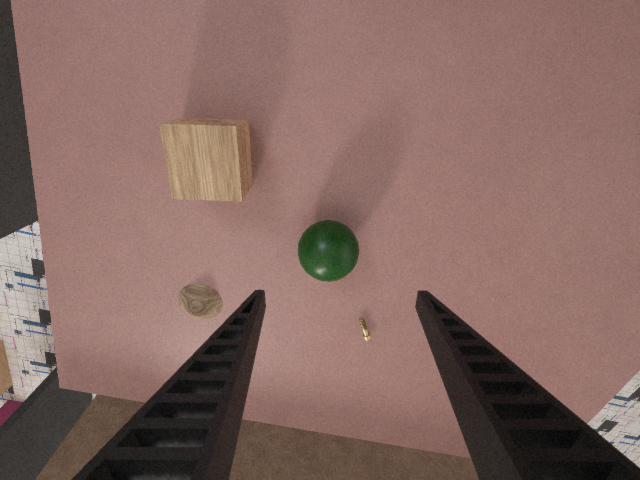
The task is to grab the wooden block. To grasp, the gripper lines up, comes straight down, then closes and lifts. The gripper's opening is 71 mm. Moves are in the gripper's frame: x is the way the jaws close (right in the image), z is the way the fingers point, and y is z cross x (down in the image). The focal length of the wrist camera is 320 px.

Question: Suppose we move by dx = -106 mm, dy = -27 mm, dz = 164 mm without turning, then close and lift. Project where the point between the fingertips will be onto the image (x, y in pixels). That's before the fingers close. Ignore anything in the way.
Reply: [212, 162]

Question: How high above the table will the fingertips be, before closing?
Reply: 19 mm

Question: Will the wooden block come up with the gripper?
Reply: Yes

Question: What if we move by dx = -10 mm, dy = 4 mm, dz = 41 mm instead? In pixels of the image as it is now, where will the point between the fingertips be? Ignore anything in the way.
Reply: [318, 262]

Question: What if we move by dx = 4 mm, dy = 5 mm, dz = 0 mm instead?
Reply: [349, 306]

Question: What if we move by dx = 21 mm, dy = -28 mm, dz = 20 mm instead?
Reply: [382, 226]

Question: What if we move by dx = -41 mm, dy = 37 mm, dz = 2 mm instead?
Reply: [261, 353]

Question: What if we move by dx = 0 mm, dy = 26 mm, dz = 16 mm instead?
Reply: [337, 319]

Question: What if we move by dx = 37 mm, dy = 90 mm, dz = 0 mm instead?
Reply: [398, 423]

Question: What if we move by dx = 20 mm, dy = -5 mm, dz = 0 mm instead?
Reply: [384, 290]

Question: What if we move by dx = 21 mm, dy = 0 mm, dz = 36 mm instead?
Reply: [374, 260]
